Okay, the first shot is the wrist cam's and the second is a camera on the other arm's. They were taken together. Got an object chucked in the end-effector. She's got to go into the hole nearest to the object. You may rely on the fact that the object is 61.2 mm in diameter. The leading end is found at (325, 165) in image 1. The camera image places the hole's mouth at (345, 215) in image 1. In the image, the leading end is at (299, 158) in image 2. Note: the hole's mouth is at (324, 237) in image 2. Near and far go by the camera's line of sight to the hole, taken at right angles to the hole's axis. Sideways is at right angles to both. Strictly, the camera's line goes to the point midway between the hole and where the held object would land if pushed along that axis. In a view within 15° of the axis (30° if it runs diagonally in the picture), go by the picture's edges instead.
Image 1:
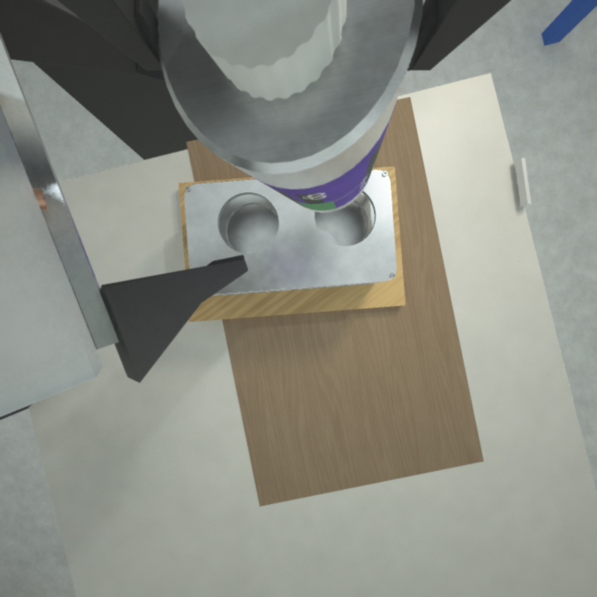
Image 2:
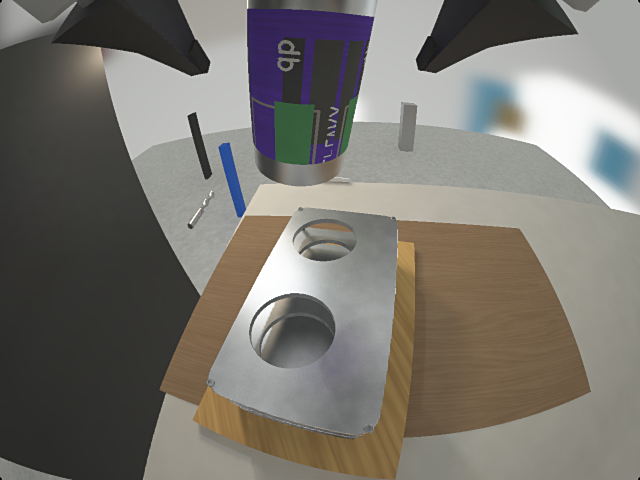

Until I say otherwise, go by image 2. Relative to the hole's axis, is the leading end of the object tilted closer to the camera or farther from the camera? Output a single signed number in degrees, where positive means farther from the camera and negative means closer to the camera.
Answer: 15
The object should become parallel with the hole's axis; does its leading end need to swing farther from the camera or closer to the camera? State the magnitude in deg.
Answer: Closer, 15°
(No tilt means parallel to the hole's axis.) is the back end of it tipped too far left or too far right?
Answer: right
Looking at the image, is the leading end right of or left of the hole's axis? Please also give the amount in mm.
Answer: Left, 14.9 mm
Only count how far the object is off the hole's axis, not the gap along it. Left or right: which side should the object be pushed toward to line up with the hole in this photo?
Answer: right
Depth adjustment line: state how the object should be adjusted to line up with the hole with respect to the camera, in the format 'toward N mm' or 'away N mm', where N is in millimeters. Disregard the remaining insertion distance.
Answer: away 27.1 mm
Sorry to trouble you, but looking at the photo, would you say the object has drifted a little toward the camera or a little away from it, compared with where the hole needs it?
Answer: toward
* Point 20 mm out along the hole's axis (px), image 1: (349, 209)
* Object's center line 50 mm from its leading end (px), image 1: (316, 139)
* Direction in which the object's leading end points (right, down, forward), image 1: [0.19, -0.23, 0.96]
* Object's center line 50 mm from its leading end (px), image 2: (303, 91)
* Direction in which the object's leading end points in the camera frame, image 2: [-0.10, 0.56, 0.82]
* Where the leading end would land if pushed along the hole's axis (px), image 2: (310, 258)
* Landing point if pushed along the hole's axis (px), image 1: (316, 212)
